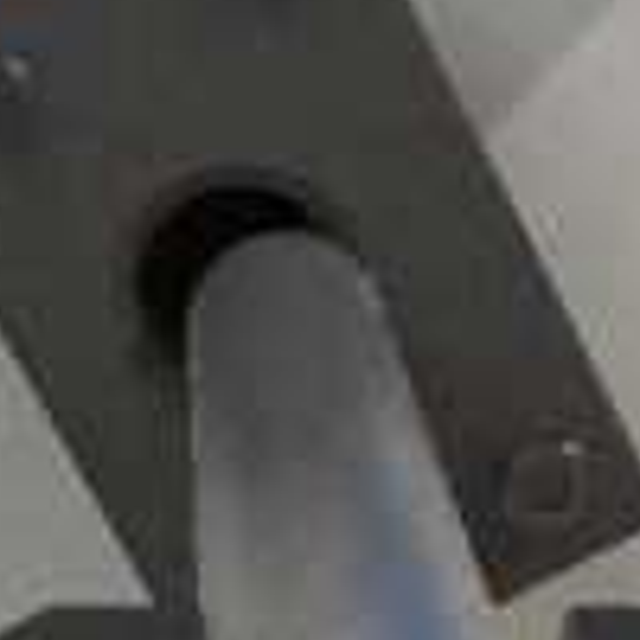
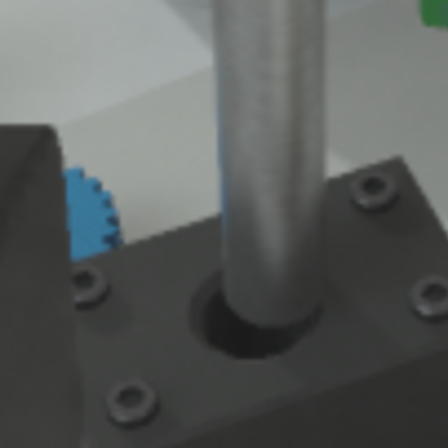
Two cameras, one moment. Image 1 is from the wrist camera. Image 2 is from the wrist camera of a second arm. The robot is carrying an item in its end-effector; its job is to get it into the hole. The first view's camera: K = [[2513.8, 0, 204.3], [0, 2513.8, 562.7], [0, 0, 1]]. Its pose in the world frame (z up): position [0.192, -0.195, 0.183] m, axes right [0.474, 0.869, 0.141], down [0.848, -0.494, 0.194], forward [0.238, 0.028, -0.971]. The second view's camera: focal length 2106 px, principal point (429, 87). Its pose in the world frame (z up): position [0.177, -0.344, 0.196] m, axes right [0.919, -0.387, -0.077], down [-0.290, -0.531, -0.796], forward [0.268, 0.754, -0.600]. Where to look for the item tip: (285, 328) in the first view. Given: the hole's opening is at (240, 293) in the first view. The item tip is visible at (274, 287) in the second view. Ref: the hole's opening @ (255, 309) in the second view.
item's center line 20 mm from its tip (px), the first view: (304, 425)
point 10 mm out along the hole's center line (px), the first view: (250, 322)
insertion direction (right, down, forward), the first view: [-0.04, -0.25, 0.97]
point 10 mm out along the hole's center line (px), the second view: (246, 244)
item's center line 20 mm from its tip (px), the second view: (271, 158)
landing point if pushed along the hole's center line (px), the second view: (275, 292)
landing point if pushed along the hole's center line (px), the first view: (284, 326)
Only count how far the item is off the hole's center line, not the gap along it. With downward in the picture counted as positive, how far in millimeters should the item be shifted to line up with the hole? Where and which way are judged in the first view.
-2 mm
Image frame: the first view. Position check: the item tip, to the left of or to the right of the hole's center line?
right
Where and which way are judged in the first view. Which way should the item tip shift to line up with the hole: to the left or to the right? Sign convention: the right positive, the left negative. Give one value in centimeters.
-0.2
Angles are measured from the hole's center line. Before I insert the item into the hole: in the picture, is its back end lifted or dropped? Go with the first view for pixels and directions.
Dropped
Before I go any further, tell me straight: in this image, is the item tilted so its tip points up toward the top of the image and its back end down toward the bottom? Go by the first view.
Yes
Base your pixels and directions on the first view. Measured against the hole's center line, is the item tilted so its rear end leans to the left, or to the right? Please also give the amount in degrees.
left, 1°
